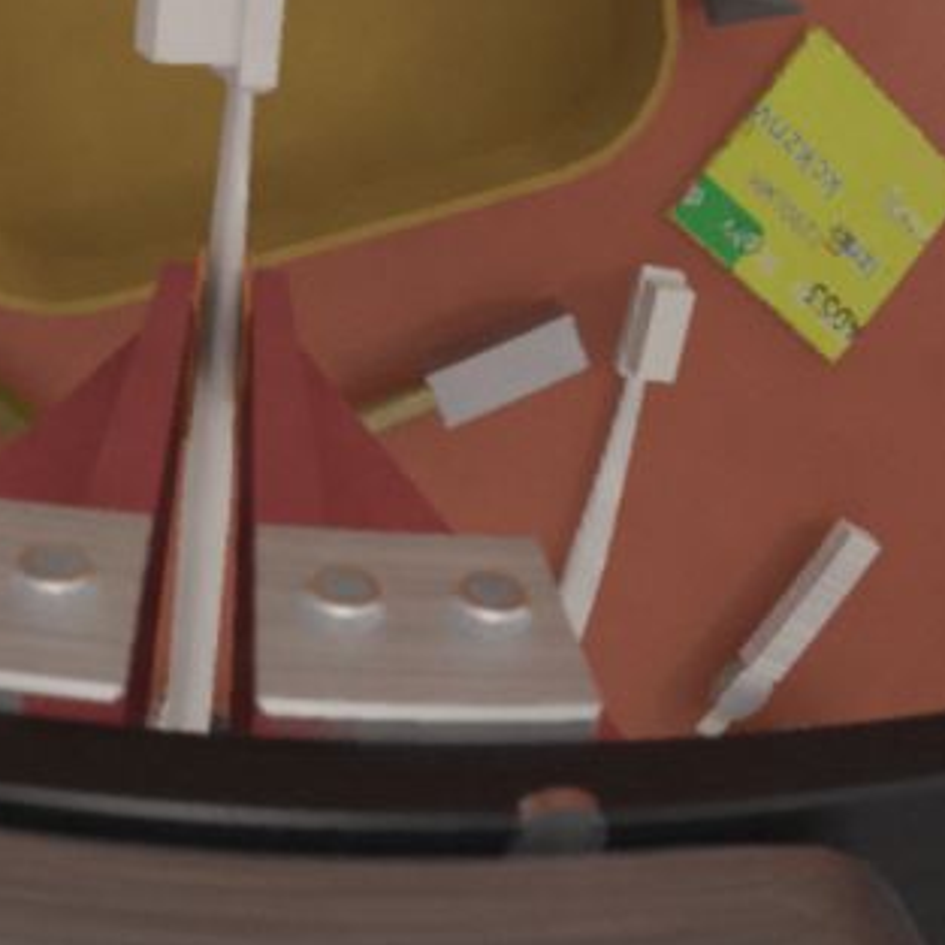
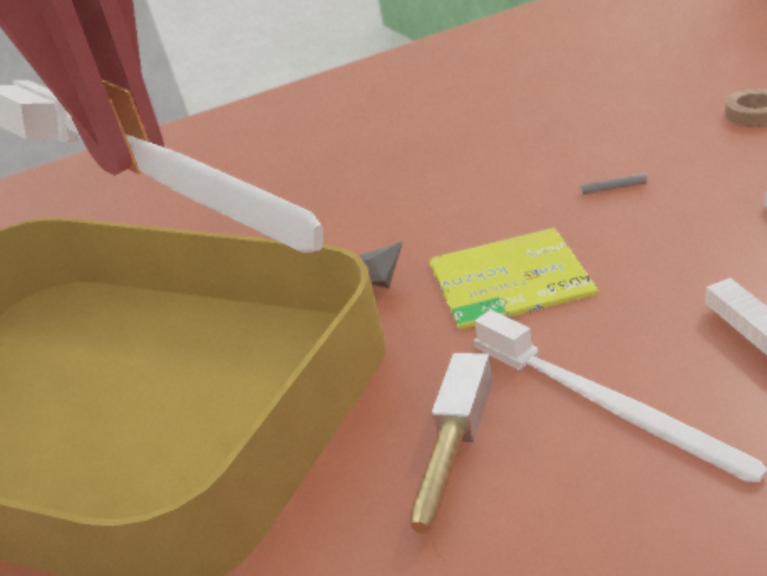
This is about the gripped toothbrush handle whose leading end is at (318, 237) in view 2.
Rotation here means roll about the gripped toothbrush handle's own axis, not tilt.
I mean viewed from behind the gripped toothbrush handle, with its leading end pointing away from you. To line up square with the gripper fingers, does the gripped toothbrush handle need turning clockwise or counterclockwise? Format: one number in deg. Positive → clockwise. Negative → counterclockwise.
+19
